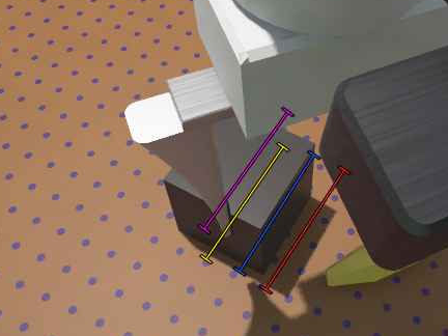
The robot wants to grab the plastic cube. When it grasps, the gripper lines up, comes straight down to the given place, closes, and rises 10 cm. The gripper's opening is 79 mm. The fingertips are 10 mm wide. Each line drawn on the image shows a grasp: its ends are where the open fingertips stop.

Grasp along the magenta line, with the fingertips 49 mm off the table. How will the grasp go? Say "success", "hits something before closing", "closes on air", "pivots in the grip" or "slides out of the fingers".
success
